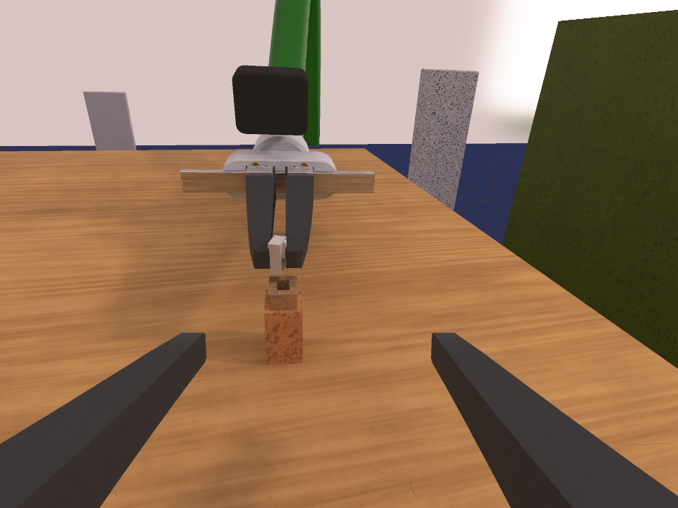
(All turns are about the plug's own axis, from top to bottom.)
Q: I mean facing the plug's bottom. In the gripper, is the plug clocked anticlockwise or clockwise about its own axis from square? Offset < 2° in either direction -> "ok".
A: anticlockwise
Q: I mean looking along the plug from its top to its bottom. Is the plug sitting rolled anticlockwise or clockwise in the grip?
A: clockwise
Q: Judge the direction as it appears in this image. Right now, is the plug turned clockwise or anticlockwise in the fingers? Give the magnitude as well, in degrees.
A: clockwise, 16°
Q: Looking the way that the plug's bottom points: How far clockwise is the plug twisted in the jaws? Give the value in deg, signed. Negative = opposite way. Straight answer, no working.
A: 16
